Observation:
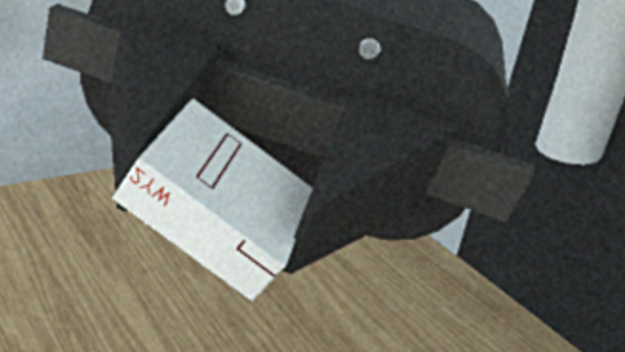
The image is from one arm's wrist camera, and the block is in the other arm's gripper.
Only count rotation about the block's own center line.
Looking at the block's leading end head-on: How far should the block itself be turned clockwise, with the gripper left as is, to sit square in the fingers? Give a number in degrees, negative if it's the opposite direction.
-18.6

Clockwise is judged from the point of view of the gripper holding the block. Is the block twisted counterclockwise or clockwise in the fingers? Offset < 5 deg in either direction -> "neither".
counterclockwise

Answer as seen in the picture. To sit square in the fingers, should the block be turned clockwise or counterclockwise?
counterclockwise

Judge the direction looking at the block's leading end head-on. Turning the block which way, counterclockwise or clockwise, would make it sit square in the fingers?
counterclockwise
